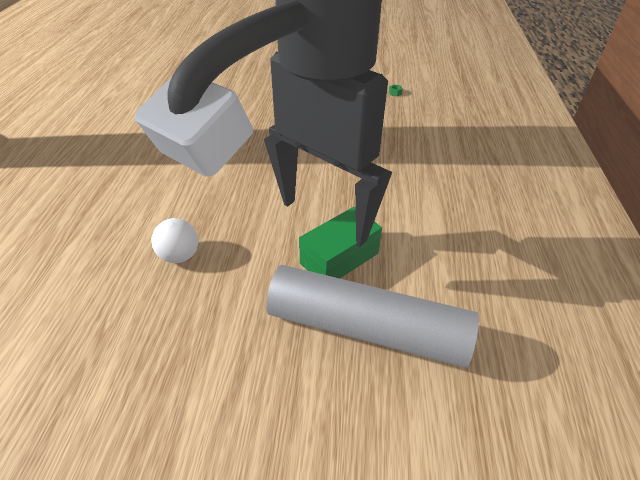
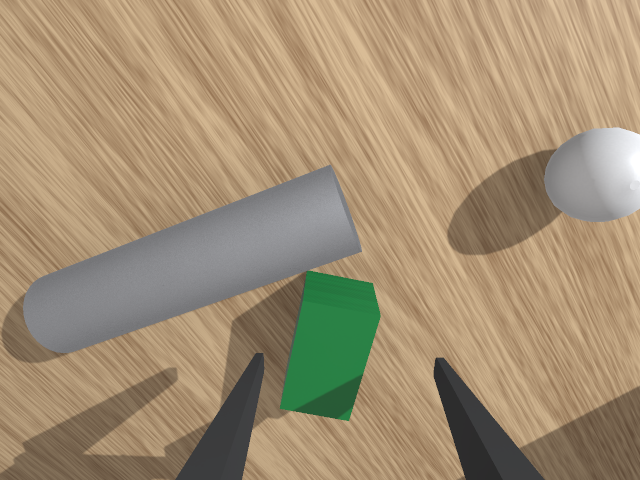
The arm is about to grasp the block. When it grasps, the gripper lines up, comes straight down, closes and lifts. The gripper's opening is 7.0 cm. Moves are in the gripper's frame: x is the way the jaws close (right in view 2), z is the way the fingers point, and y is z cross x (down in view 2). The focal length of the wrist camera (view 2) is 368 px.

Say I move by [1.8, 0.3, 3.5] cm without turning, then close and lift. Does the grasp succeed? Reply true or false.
false

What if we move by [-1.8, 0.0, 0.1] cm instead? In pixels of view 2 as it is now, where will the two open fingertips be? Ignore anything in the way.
[221, 357] and [389, 362]

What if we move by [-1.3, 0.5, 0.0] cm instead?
[233, 369] and [401, 373]

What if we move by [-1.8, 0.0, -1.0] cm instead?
[212, 375] and [392, 380]

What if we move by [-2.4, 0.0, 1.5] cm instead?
[215, 337] and [370, 341]

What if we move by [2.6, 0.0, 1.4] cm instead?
[326, 342] and [484, 346]

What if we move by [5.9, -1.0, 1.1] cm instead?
[403, 329] and [568, 333]
